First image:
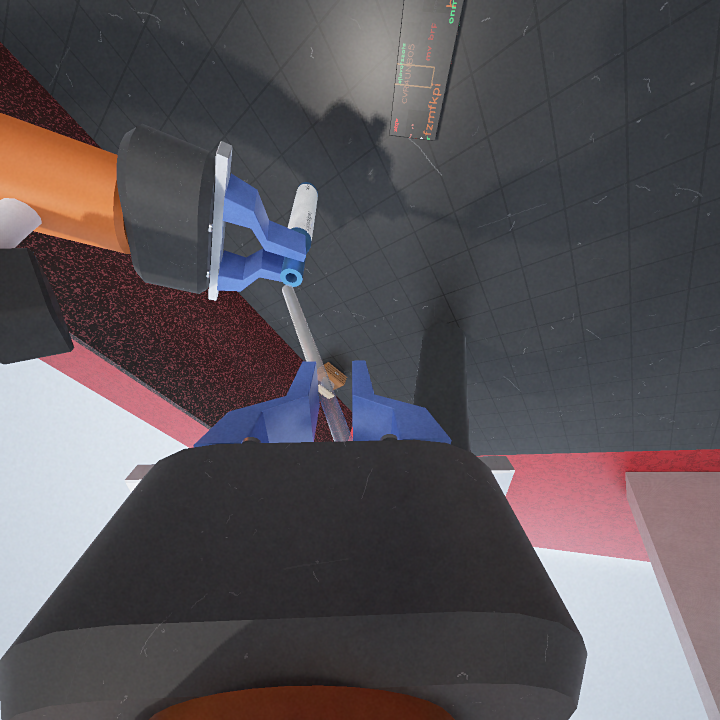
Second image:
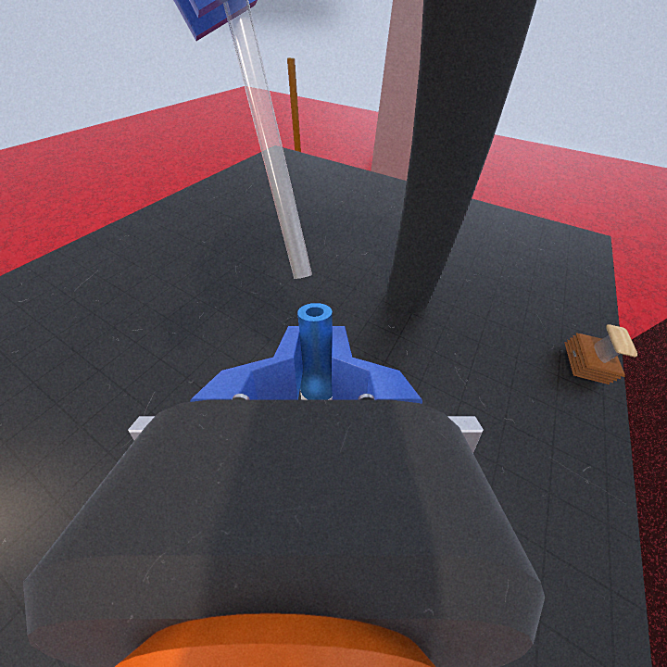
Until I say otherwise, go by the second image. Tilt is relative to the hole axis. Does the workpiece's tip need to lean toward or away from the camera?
It needs to lean away from the camera.
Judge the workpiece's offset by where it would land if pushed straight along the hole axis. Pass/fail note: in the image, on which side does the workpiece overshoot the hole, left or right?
Left
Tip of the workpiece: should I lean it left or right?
Left.
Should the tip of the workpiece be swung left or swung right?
It should be swung left.
